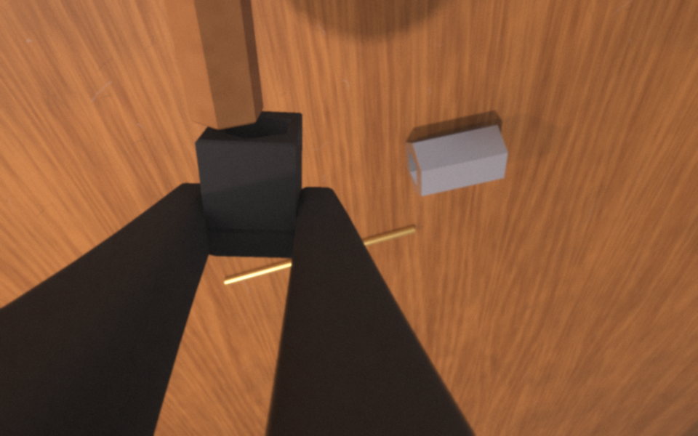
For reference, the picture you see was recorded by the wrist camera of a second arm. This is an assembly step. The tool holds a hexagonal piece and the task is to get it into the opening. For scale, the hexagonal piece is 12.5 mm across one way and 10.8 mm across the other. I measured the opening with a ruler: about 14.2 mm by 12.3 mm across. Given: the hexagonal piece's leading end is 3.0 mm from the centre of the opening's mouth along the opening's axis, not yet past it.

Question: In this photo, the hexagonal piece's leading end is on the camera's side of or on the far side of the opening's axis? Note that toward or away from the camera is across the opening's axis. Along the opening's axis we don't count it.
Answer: Camera's side
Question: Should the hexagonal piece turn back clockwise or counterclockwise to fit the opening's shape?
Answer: counterclockwise
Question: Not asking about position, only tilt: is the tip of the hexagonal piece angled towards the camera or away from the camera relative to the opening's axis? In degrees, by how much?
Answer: 5° away
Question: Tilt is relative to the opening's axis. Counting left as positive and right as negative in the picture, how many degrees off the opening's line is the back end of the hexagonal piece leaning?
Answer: 4°
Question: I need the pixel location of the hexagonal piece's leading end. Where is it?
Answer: (228, 115)
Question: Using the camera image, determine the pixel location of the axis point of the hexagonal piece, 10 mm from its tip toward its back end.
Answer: (218, 55)
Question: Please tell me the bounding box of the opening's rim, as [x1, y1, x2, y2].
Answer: [217, 114, 288, 137]
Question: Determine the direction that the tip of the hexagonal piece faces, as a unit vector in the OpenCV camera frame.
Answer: [0.00, 0.81, 0.58]
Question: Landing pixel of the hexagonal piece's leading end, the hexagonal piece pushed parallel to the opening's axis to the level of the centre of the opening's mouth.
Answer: (230, 132)
